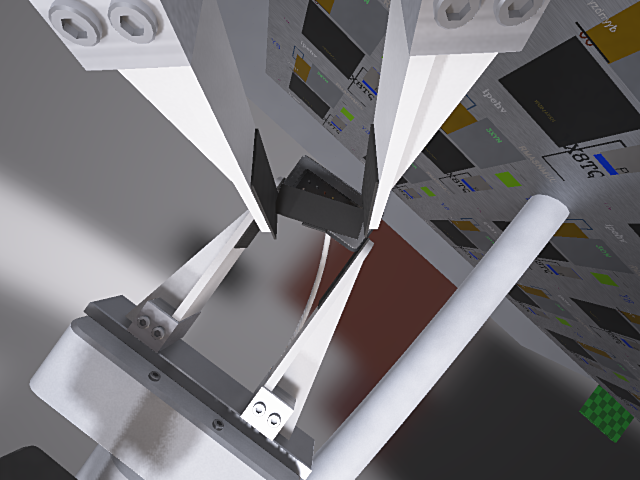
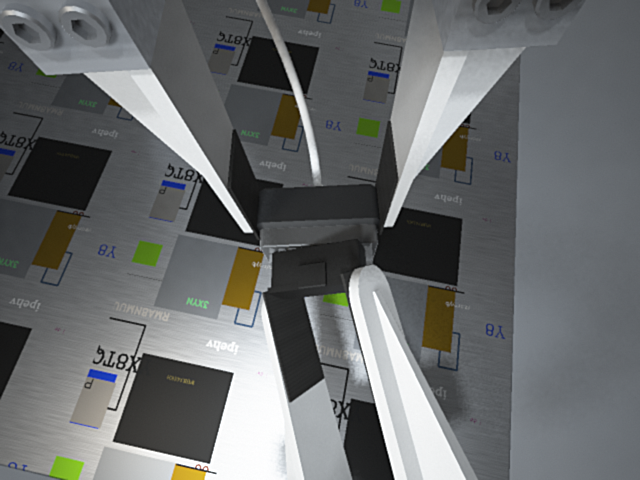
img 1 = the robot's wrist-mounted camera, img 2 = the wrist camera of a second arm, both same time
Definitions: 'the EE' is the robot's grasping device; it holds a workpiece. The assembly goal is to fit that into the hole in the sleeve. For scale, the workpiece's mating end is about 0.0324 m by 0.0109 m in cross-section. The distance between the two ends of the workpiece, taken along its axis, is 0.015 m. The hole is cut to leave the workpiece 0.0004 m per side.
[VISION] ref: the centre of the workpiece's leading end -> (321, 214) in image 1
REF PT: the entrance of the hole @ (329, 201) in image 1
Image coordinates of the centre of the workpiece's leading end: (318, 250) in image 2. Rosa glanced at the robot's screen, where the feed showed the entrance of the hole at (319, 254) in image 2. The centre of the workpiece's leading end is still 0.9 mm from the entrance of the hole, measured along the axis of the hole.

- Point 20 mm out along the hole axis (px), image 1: (329, 194)
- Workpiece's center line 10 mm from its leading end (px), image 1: (320, 212)
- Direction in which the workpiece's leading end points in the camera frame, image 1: [0.05, 0.01, 1.00]
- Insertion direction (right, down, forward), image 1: [0.05, 0.01, 1.00]
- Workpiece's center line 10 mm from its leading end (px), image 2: (318, 277)
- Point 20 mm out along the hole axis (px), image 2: (321, 307)
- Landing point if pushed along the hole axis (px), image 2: (318, 248)
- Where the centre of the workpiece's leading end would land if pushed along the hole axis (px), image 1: (321, 214)

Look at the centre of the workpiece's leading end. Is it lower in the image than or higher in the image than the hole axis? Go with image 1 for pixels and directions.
Lower

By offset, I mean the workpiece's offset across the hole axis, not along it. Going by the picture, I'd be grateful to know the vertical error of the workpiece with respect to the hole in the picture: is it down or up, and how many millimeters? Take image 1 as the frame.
Down, 5.6 mm

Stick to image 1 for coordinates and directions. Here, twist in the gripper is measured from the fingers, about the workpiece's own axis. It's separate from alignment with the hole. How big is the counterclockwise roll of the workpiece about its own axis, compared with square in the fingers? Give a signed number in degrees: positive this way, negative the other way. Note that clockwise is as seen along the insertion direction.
-19.3

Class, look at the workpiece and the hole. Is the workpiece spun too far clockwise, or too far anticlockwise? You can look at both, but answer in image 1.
anticlockwise
